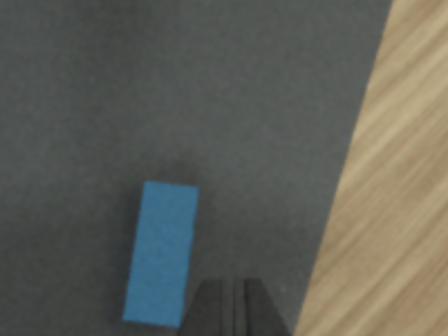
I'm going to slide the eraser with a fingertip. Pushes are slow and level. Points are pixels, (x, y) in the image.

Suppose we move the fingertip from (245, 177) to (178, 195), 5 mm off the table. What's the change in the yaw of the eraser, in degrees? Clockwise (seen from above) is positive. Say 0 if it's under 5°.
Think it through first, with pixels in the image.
In the image, it goes mostly left.
The center of mass is at (162, 252).
The push's line passes above the center of mass.
Pushing left, above the center of mass, turns it counterclockwise.
Answer: -24
